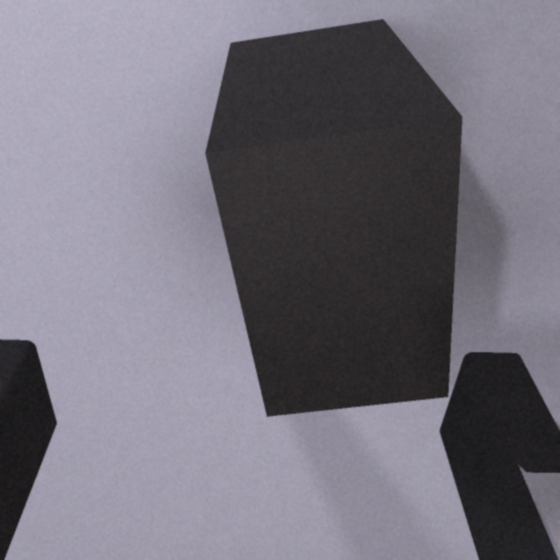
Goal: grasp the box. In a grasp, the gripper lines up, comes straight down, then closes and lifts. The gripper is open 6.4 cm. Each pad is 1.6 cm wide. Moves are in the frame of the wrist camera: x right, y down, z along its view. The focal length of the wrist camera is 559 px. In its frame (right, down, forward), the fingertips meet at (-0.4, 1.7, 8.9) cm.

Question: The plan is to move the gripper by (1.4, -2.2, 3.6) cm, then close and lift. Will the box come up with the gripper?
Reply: Yes

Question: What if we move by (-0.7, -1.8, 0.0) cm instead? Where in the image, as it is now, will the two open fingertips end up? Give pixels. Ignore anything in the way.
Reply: (5, 269) and (408, 282)
